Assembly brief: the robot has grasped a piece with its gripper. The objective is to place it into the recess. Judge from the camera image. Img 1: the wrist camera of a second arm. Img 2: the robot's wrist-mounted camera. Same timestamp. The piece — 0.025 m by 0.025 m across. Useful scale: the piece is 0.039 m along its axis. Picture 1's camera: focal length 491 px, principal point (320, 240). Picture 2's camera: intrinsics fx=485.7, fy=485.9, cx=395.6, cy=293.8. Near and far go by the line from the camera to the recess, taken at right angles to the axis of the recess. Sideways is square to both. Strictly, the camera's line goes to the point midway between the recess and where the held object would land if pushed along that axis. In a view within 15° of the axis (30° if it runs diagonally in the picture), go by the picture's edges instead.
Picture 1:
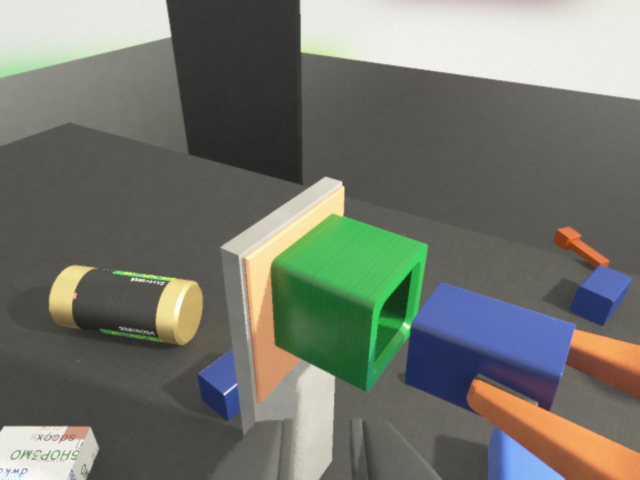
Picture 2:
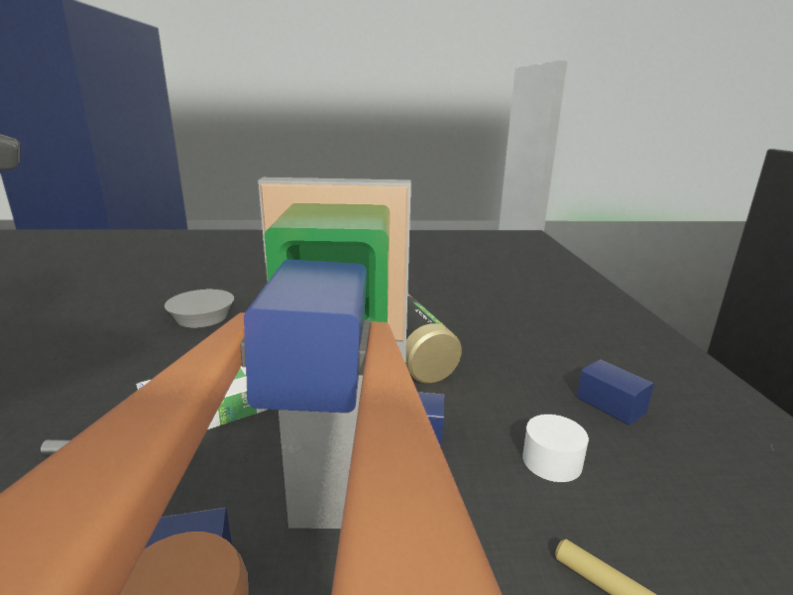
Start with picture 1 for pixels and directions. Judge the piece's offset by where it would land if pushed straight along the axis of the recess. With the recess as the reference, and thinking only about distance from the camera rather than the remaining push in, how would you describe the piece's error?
Further from the camera than the target

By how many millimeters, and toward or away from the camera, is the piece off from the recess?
0.6 mm away from the camera.

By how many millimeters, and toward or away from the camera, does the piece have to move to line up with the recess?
0.6 mm toward the camera.

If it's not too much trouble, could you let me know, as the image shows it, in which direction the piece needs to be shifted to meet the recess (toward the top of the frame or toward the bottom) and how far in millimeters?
Toward the top of the frame, 1.1 mm

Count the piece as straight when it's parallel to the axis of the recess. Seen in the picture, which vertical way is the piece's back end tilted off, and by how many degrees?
Up, 3°
